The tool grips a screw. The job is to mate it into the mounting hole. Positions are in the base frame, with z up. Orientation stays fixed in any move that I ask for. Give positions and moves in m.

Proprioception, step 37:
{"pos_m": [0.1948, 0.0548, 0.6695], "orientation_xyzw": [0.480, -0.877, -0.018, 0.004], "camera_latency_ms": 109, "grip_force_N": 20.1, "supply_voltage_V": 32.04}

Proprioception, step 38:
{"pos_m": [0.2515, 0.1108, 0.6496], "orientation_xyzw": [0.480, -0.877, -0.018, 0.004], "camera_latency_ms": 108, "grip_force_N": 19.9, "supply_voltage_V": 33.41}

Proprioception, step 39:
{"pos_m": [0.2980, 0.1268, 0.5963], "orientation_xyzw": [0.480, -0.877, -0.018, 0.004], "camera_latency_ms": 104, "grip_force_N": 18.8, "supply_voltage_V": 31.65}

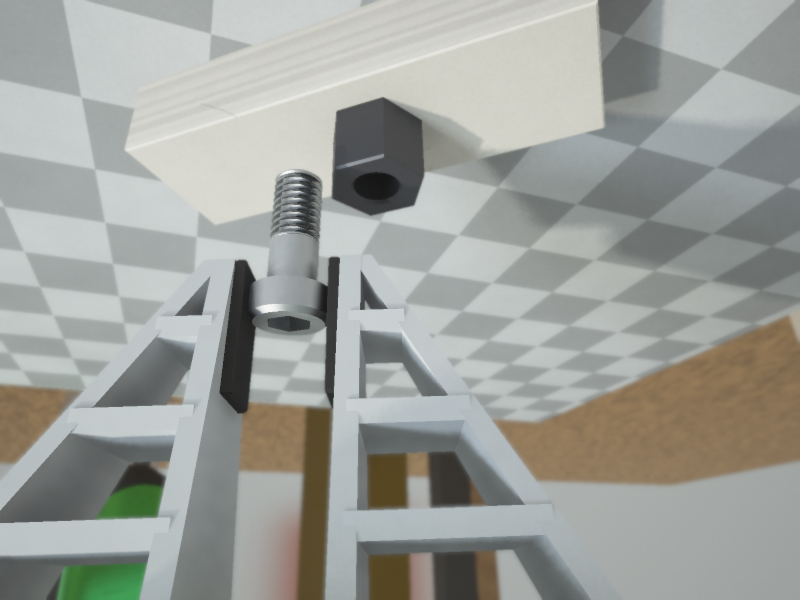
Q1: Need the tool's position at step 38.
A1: [0.2515, 0.1108, 0.6496]

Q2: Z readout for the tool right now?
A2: 0.5963 m
